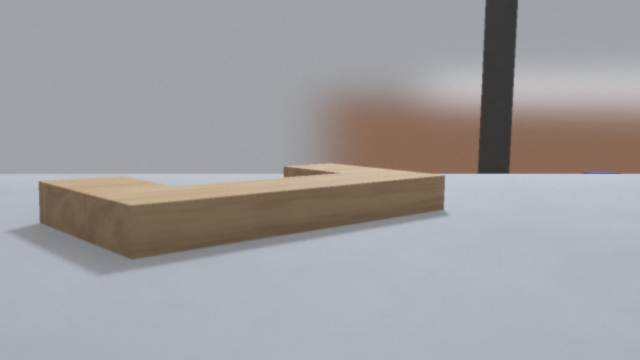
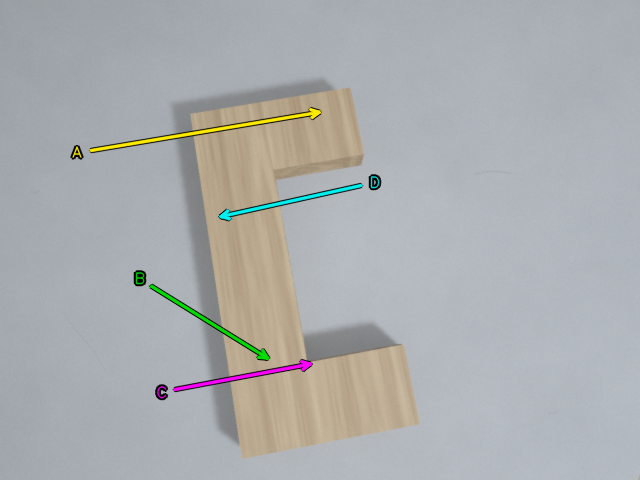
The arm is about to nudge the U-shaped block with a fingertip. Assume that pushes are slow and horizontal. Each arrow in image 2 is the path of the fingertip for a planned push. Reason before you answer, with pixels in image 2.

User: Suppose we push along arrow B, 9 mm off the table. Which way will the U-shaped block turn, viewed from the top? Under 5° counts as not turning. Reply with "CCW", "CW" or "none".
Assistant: Center of mass: (283, 266)
Path: (151, 286) to (267, 358)
Looking along the push, its line passes 34 mm right of the center of mass.
Pushing on the right turns it counterclockwise.
Answer: CCW
